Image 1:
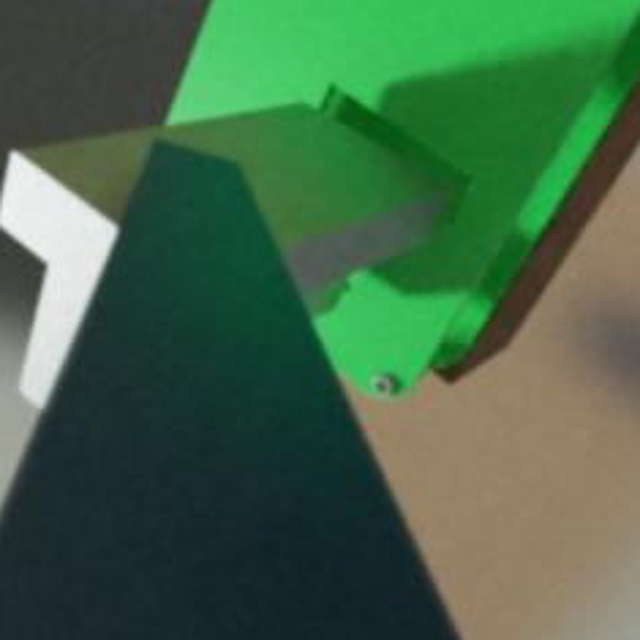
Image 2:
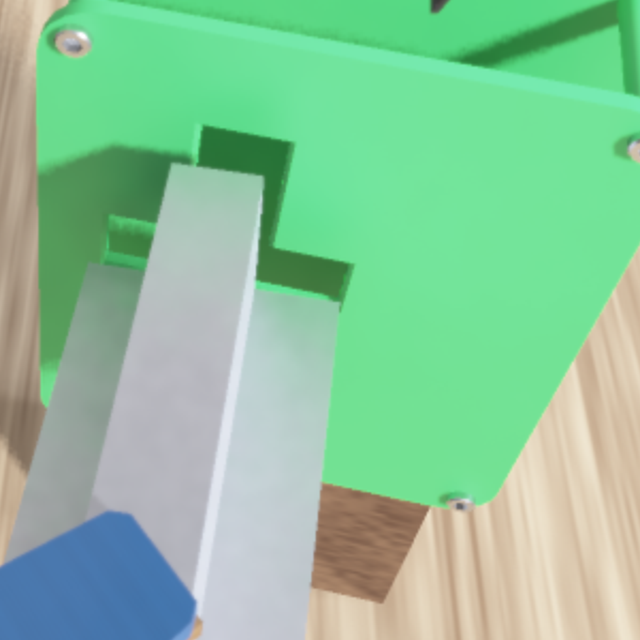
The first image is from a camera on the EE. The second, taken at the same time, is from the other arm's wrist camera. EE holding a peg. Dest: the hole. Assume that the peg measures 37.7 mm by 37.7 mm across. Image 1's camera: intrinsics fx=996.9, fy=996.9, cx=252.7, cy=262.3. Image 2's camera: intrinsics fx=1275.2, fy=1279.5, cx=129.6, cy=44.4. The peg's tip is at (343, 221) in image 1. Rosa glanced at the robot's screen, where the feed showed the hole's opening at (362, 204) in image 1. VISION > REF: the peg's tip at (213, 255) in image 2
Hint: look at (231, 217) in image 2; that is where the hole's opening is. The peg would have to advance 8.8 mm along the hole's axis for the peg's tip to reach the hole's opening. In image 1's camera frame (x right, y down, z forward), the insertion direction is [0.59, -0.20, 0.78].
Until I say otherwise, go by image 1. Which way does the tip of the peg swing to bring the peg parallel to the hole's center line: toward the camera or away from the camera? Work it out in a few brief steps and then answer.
Tip at (343, 221)
50 mm back along its center line: (187, 276)
If it were straight, that would be at (192, 268)
The difference has a component of 6.5 px away from the camera
At about 4.3 px/mm, that's 6.5 / 4.3 = 1.5 mm
Its rear end leans asin(1.5 / 50) = 2° that way, so its tip points toward the camera
Answer: away
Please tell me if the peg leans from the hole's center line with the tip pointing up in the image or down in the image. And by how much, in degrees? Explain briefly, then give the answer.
Tip at (343, 221)
50 mm back along its center line: (187, 276)
If it were straight, that would be at (192, 268)
The difference has a component of 6.2 px down in the image
At about 5.78 px/mm, that's 6.2 / 5.78 = 1.1 mm
Its rear end leans asin(1.1 / 50) = 1° that way, so its tip points up in the image
Answer: up, 1°
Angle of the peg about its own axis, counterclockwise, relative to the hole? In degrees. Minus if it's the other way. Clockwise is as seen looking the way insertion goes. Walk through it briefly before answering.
Across its tip, its midline runs from (276, 178) to (414, 267)
Matched to the hole, that would run from (278, 173) to (412, 272)
So it's rolled about 4° counterclockwise
Answer: 4
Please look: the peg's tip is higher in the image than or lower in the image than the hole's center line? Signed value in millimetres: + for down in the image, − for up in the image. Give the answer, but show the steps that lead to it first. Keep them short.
Tip at (343, 221), hole at (362, 204)
Gap along the axis ≈ 8.8 mm
Pushed straight in, it lands at (363, 214)
Its miss has a component of 10.3 px down in the image
Scale that way ≈ 4.58 px/mm
Offset = 10.3 / 4.58 = 2.2 mm
Answer: 2.2
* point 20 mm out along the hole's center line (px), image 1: (312, 219)
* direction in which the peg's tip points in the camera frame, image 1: [0.61, -0.22, 0.76]
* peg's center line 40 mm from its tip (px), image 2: (162, 514)
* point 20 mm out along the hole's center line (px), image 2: (209, 330)
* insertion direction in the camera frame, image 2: [0.21, -0.70, 0.68]
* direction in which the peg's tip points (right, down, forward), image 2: [0.20, -0.67, 0.71]
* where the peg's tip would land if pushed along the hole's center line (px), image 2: (223, 208)
